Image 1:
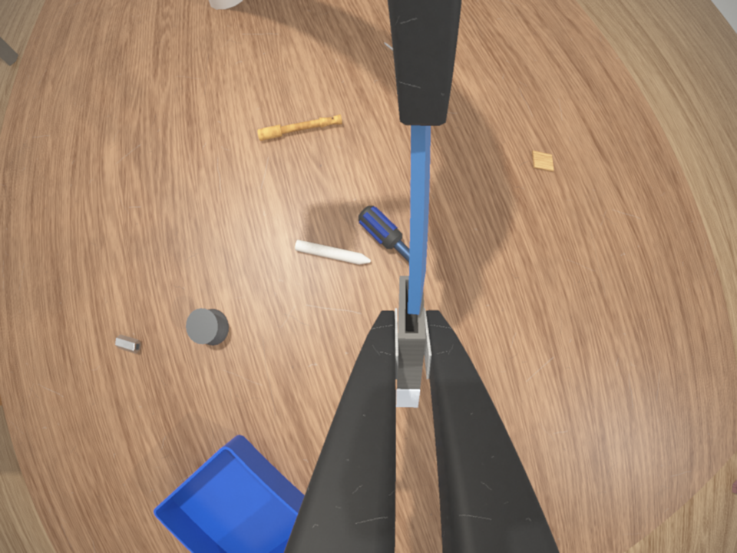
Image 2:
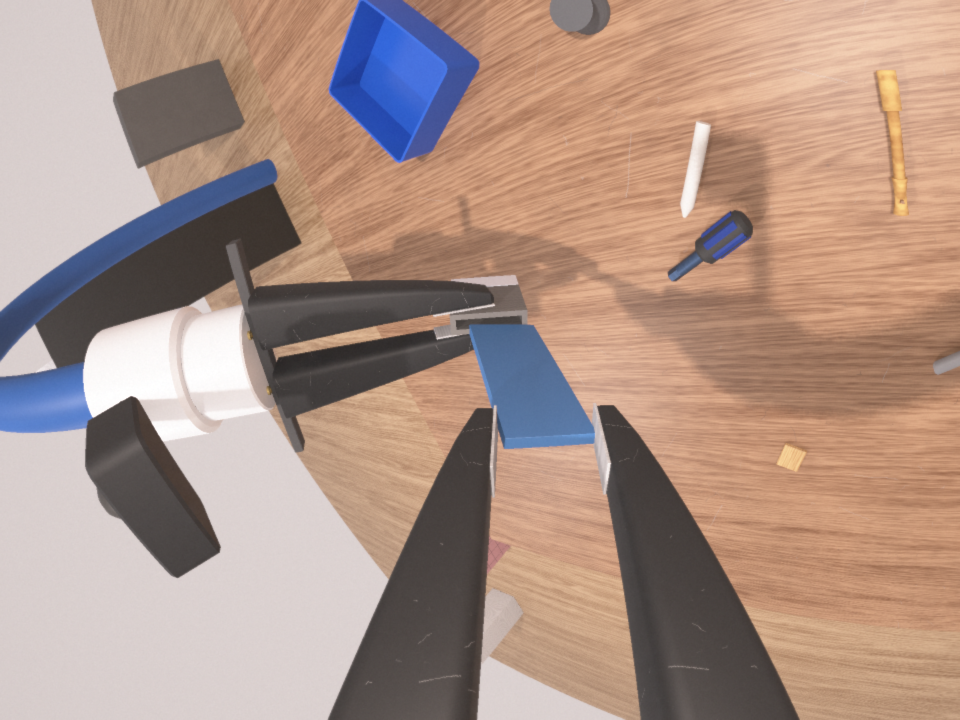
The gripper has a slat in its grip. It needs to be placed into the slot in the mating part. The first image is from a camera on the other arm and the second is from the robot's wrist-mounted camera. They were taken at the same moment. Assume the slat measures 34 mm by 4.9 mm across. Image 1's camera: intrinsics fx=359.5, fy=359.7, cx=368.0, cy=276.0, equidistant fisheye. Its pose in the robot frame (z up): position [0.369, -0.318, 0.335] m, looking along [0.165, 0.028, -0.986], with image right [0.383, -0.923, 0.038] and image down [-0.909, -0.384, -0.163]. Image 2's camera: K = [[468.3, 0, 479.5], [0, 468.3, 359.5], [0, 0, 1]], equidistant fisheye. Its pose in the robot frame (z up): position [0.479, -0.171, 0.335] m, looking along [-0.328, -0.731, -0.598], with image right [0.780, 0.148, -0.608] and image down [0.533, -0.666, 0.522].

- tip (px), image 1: (417, 291)
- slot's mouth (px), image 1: (411, 304)
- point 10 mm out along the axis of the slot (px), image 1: (412, 287)
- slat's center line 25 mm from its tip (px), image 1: (419, 243)
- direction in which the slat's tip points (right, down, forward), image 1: [0.04, 0.83, 0.55]
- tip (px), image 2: (501, 328)
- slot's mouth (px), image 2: (489, 322)
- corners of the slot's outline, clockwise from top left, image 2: (455, 320), (521, 315), (522, 325), (456, 329)
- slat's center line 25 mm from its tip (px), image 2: (511, 350)
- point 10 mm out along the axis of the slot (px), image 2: (490, 330)
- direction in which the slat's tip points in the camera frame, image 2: [-0.15, -0.47, 0.87]
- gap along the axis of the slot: 3 mm
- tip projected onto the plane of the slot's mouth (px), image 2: (501, 326)
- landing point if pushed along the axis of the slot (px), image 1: (417, 295)
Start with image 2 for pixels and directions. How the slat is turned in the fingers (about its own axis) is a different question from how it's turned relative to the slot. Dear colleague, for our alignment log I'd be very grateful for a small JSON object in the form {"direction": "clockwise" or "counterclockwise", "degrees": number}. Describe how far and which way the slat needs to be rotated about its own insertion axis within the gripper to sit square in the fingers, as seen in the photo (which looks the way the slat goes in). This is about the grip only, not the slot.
{"direction": "counterclockwise", "degrees": 7}
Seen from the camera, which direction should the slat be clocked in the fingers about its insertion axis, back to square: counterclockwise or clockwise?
counterclockwise
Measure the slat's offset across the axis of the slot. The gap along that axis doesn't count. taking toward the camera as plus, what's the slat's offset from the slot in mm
-3 mm
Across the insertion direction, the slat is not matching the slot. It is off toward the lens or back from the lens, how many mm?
Back from the lens, 3 mm.
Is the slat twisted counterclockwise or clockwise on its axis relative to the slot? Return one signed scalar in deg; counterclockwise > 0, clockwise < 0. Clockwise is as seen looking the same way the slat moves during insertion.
-7
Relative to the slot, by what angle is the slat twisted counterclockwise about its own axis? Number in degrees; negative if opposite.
-7
